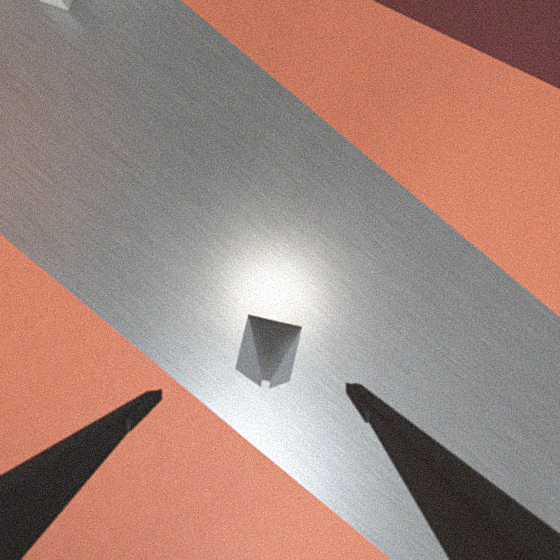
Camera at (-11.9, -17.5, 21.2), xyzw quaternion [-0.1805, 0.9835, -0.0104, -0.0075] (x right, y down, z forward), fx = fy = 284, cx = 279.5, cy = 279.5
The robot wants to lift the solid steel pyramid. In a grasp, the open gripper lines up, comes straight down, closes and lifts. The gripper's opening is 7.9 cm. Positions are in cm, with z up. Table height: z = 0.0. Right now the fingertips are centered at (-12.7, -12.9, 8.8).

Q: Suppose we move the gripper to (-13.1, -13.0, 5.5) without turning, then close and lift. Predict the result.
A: It's held firmly, and lifts cleanly.
